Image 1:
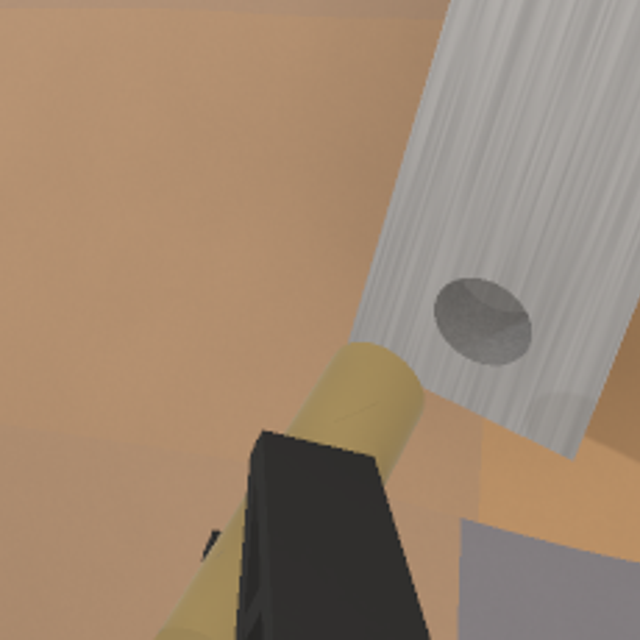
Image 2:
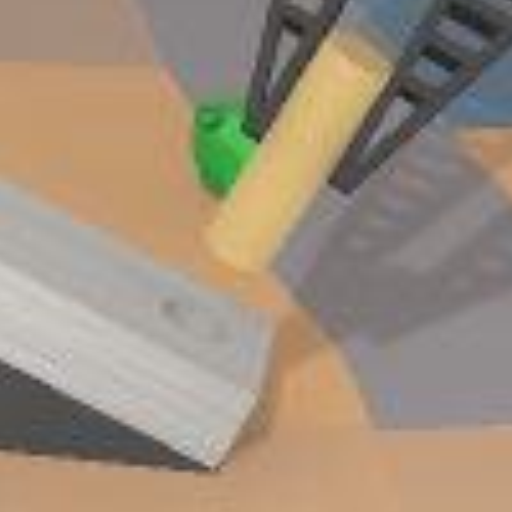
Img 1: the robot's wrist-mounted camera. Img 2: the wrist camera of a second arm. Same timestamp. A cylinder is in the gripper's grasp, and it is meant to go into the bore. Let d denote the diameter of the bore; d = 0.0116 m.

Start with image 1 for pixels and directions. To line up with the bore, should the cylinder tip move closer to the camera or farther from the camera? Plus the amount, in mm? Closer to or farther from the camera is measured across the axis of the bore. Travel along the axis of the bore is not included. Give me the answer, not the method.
farther, 0.1 mm
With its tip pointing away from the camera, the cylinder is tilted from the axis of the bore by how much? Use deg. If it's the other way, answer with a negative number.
-3
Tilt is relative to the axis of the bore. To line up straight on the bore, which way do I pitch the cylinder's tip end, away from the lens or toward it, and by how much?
Away from the lens, 3°
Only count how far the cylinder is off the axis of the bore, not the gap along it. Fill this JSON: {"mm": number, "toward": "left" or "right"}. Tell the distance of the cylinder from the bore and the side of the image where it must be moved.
{"mm": 7.5, "toward": "right"}
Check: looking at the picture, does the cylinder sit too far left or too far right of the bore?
Too far left
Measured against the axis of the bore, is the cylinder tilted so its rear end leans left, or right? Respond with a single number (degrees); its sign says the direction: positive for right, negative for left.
-3
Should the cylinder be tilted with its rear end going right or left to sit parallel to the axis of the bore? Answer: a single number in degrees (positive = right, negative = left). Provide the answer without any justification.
3
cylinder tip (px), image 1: [376, 386]
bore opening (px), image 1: [482, 322]
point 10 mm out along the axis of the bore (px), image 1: [458, 379]
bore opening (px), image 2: [195, 321]
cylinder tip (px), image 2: [235, 249]
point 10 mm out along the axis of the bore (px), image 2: [224, 270]
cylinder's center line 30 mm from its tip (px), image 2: [337, 89]
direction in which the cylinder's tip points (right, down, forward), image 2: [-0.50, 0.75, 0.43]
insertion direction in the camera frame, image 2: [-0.46, 0.80, 0.39]
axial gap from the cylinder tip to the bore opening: 16.9 mm
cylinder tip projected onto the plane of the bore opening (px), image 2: [185, 338]
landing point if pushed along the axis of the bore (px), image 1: [423, 289]
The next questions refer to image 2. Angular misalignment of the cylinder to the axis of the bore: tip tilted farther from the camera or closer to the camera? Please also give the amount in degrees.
farther, 3°
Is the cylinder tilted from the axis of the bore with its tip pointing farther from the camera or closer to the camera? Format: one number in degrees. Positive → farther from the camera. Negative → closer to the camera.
3
